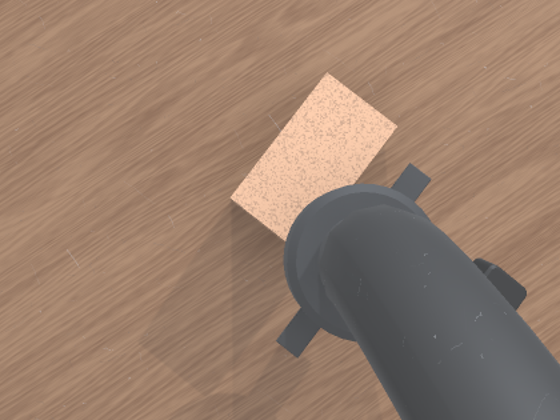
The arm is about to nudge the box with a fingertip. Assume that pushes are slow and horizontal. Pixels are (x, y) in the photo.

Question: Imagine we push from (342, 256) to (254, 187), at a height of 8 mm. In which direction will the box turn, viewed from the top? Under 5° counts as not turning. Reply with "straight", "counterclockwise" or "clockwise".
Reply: clockwise
